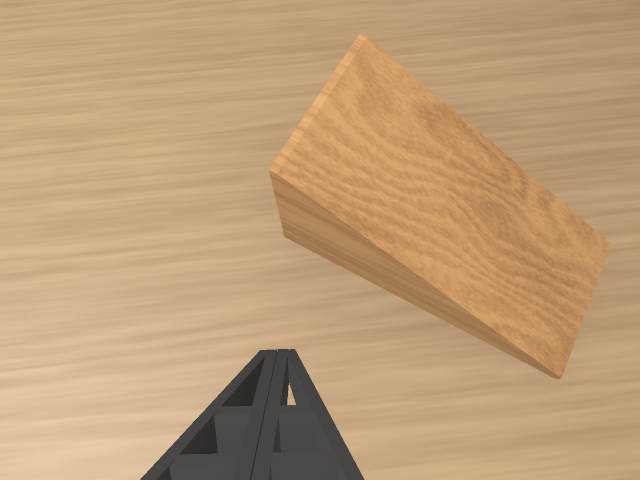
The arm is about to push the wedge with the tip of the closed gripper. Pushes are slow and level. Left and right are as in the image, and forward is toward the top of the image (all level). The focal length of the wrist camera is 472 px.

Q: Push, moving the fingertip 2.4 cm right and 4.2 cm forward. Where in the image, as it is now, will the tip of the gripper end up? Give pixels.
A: (381, 186)

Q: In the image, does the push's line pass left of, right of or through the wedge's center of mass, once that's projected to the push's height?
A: Left of it

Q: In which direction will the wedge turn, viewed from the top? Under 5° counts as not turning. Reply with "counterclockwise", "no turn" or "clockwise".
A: clockwise
